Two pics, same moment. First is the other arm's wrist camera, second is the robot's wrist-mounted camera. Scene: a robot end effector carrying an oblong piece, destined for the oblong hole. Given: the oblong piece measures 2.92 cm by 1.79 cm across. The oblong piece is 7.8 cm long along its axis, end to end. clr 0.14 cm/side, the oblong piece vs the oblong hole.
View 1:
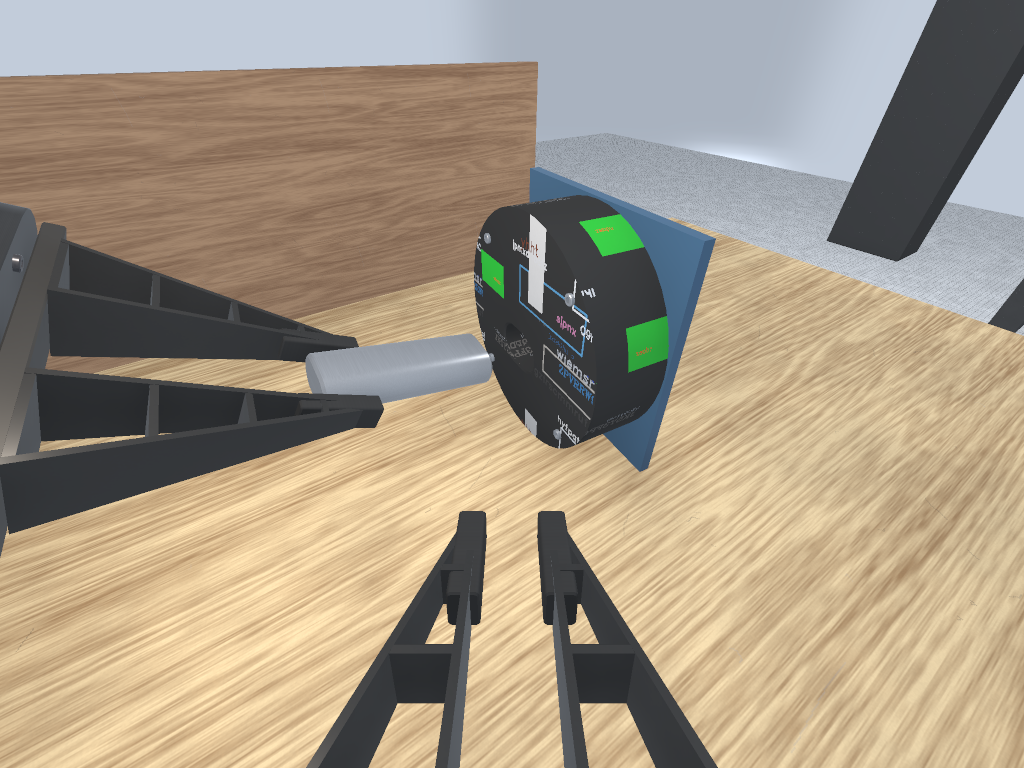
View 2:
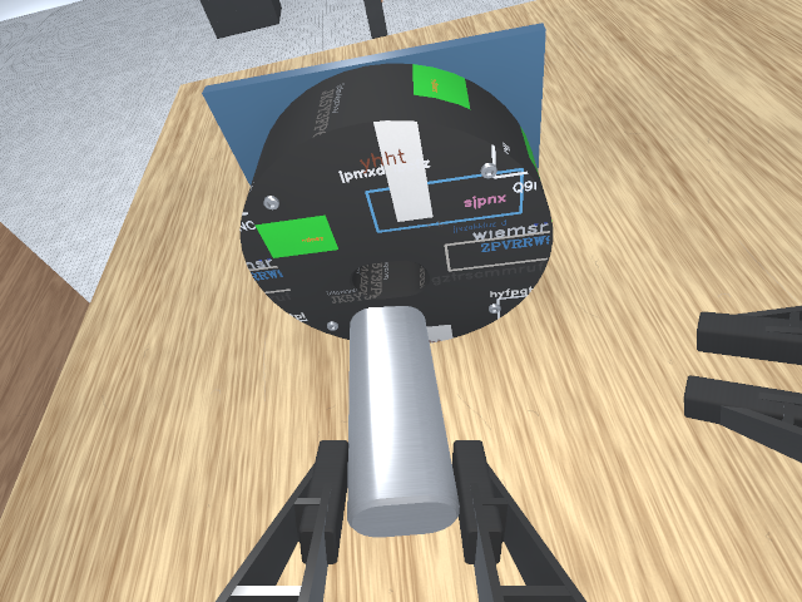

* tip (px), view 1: [478, 357]
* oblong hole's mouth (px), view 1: [518, 348]
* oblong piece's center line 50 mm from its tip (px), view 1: [382, 373]
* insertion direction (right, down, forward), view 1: [0.88, -0.29, 0.36]
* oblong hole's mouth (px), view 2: [389, 280]
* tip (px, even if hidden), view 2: [387, 323]
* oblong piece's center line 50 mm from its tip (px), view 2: [396, 429]
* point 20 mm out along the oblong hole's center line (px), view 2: [388, 319]
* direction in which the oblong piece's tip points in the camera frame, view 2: [-0.08, -0.60, 0.79]
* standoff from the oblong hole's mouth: 23 mm
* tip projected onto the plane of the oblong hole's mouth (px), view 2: [388, 278]
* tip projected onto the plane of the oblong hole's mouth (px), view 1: [517, 345]
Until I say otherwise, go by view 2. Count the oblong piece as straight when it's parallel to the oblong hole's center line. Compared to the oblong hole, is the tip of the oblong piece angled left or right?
Left.
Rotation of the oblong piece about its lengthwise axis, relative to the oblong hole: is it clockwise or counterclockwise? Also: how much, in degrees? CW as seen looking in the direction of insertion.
clockwise, 10.2 deg
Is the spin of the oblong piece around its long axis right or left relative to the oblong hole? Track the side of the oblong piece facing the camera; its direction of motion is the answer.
right
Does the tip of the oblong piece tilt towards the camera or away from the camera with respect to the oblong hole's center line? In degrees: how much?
away, 13.9 deg
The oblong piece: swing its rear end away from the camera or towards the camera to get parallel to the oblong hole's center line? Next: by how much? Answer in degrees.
away, 13.9 deg
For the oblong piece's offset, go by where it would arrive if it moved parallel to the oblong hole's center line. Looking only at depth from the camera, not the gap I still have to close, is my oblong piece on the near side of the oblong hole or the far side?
It's on the near side.
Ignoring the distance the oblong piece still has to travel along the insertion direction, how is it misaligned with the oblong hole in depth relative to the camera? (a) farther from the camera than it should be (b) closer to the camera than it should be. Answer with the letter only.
b
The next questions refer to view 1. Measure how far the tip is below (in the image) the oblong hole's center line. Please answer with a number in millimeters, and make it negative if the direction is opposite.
-1
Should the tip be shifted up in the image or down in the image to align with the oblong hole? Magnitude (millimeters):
down, 1 mm
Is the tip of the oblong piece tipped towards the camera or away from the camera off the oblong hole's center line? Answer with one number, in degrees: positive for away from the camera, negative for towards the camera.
13.2
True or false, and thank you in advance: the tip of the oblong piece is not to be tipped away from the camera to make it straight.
True
